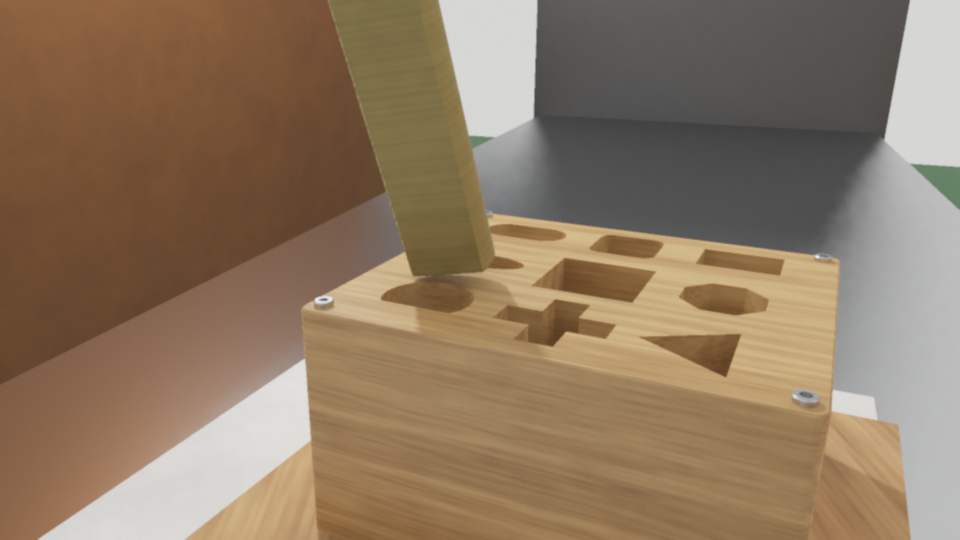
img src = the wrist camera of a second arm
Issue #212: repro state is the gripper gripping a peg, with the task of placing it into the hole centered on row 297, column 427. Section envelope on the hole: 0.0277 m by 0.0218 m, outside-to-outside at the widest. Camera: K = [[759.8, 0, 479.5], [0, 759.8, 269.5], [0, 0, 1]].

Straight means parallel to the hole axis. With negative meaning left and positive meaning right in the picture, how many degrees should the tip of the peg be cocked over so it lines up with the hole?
-12.6°
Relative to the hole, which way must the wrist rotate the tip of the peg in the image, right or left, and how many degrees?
Left, 12.6 degrees
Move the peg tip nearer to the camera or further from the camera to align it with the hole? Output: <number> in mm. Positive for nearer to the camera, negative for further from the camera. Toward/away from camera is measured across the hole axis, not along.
17
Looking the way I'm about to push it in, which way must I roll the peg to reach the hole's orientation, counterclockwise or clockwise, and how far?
Clockwise, 14.1°.
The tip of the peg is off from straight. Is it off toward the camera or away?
away
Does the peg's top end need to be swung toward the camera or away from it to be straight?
The top end needs to be swung away from the camera.
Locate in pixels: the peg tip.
(453, 260)
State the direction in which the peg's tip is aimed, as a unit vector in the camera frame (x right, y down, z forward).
[0.19, 0.80, 0.57]
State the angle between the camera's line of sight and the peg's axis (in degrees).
56.7 degrees
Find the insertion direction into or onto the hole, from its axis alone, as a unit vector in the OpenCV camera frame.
[-0.01, 0.95, 0.33]
